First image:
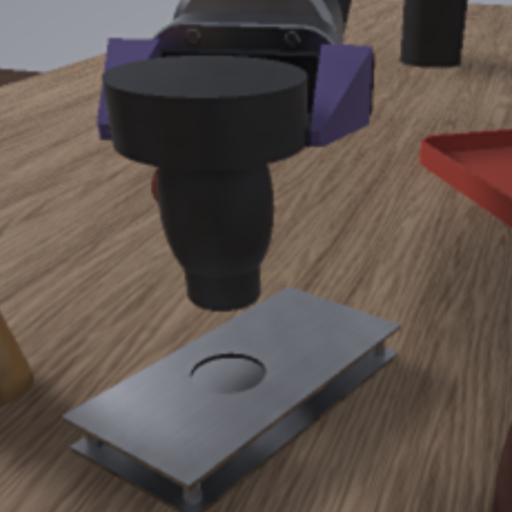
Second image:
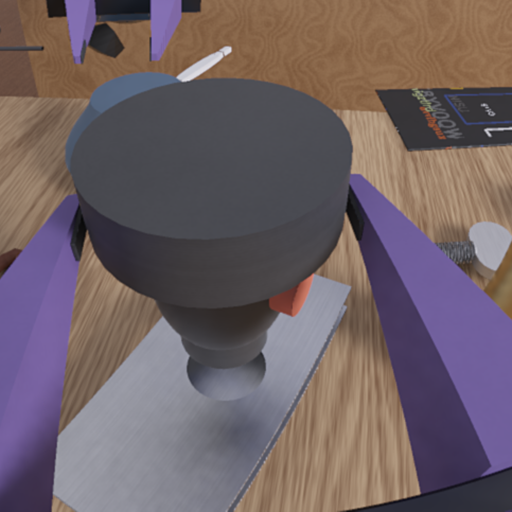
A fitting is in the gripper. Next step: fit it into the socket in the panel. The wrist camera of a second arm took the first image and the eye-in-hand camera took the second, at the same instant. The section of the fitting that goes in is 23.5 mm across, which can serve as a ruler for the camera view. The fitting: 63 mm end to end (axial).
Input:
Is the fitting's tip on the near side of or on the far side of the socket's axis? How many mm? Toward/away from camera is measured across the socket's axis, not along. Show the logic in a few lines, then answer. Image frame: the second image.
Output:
The second image: leading end at (224, 334), socket at (226, 366)
The first image: leading end at (224, 295), socket at (228, 372)
Let g be the gap along the axis, d the offset away from the second image's camera, and s the offset to the right in the second image
s ≈ 0.1 mm
In the second image it looks 8.8 mm out along the axis: 0.51 g + 0.86 d = 8.8
In the first image it looks 24.6 mm out along the axis: 0.85 g - 0.52 d + 0.1 s = 24.6
Solving: g = 25.8 mm, d = -5.1 mm
Answer: 5.1 mm to the near side
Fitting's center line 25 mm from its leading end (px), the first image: (218, 217)
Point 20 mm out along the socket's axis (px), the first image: (223, 319)
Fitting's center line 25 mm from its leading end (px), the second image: (220, 275)
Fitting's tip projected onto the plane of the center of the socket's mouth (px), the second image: (227, 379)
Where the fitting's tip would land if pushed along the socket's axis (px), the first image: (230, 364)
